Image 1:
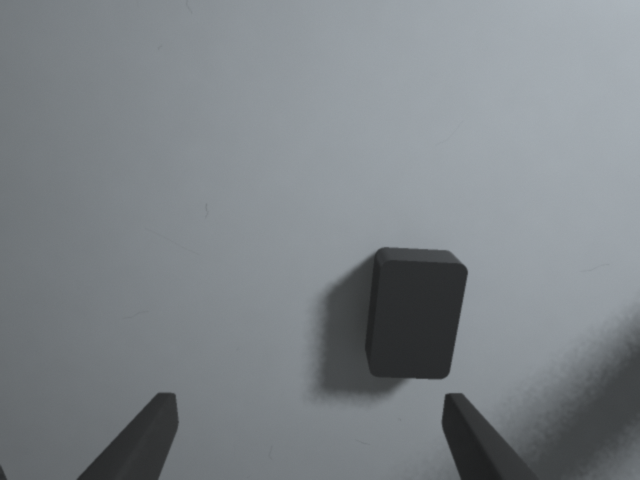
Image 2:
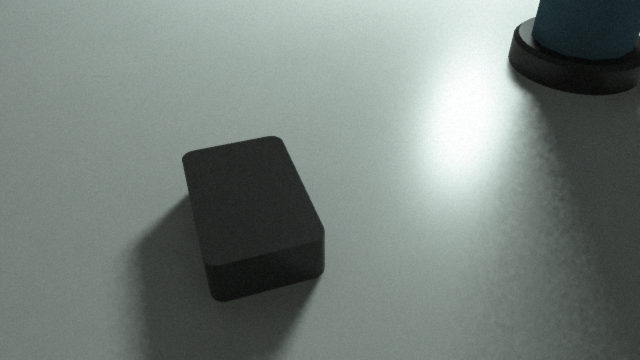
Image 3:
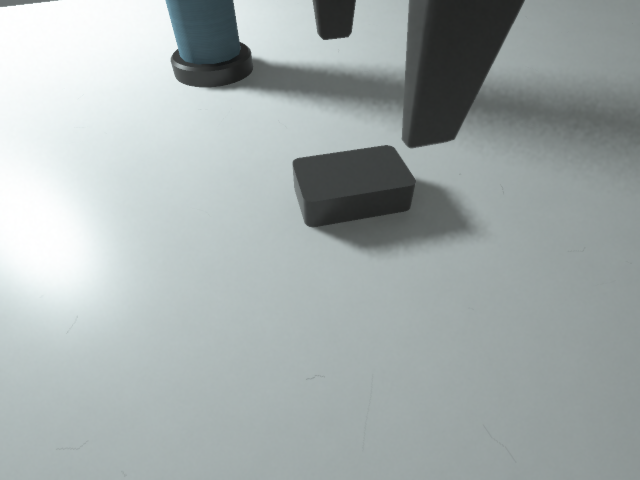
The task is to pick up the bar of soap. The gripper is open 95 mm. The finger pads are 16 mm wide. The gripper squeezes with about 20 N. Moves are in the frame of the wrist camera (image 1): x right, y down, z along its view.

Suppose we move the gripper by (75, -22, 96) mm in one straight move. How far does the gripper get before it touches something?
All the way
